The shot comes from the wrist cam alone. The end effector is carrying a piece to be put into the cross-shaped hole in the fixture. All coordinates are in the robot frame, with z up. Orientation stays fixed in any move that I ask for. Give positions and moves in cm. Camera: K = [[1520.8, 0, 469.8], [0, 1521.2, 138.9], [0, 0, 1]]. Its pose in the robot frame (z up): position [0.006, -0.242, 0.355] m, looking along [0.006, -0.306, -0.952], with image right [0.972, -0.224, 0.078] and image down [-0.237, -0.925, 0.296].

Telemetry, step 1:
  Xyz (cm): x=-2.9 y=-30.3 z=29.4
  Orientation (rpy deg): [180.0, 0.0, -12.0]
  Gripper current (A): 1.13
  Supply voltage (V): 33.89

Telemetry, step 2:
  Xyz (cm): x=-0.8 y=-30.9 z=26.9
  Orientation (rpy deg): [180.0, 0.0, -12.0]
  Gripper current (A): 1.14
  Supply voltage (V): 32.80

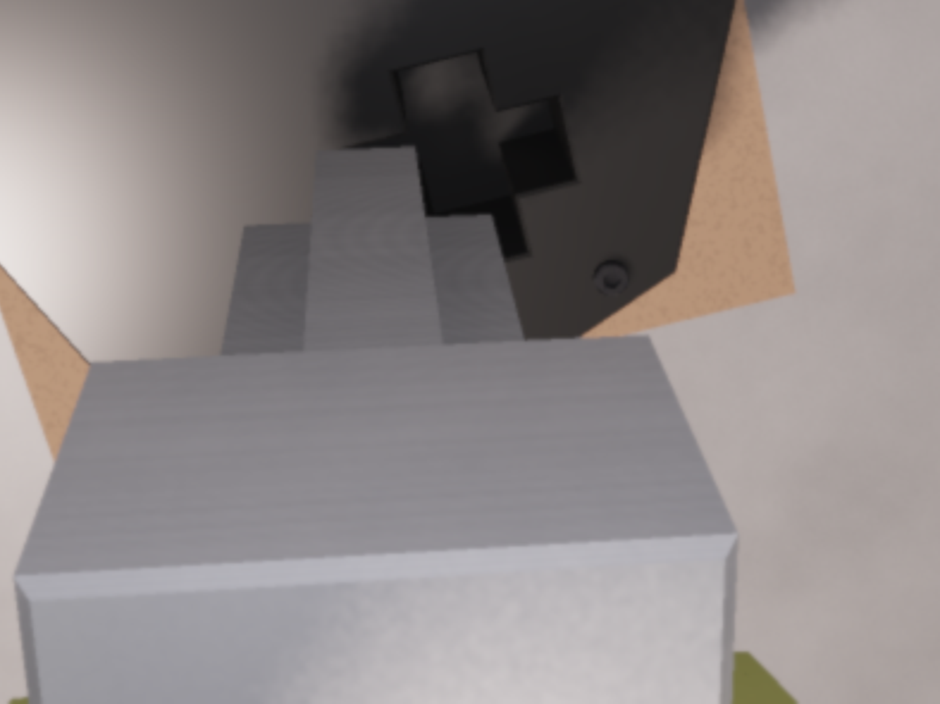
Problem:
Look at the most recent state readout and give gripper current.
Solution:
1.14 A

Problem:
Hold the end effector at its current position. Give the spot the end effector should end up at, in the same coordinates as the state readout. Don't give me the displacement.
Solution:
x=-0.8 y=-30.9 z=26.9

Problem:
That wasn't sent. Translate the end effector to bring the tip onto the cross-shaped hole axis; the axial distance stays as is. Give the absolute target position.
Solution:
x=0.5 y=-30.9 z=26.9
